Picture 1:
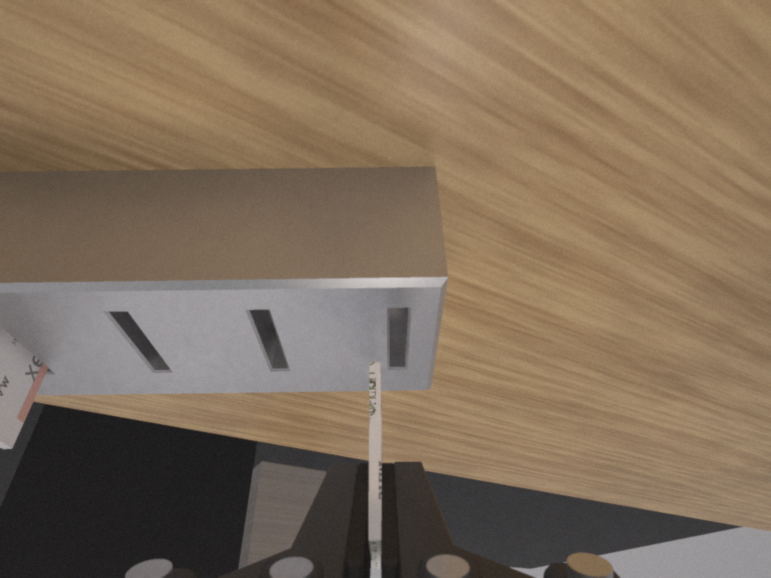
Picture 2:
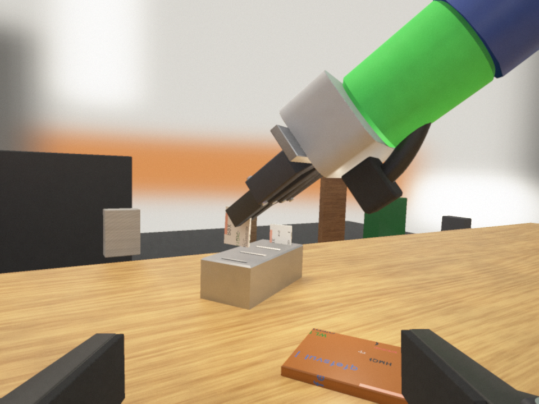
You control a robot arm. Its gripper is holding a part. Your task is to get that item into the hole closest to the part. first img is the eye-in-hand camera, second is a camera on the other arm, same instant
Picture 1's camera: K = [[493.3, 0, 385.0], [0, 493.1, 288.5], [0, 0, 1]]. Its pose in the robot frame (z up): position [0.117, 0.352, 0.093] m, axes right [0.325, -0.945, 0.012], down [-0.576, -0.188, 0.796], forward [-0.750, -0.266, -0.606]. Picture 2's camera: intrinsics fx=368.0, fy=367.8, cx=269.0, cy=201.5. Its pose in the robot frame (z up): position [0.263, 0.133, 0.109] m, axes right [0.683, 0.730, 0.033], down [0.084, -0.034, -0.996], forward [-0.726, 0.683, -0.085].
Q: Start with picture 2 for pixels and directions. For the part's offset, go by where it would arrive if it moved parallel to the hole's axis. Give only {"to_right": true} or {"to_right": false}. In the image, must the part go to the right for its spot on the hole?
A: {"to_right": false}

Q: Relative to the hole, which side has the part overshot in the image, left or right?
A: Right

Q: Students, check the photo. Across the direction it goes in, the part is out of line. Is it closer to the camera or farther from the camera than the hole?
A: Farther

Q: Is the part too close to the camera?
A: No.

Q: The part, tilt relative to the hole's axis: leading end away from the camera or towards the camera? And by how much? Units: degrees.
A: away, 1.1 degrees
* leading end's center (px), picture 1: (376, 390)
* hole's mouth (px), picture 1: (398, 341)
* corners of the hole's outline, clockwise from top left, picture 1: (389, 309), (408, 309), (405, 368), (389, 368)
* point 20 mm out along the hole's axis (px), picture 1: (401, 426)
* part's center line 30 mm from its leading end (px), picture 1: (376, 543)
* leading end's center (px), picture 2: (236, 245)
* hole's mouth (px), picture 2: (233, 260)
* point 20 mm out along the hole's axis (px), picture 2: (234, 236)
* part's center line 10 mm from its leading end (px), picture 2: (237, 233)
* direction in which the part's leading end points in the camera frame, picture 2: [-0.06, 0.99, 0.10]
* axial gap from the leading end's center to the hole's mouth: 11 mm
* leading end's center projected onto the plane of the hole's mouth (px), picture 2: (236, 258)
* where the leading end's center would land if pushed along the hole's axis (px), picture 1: (376, 344)
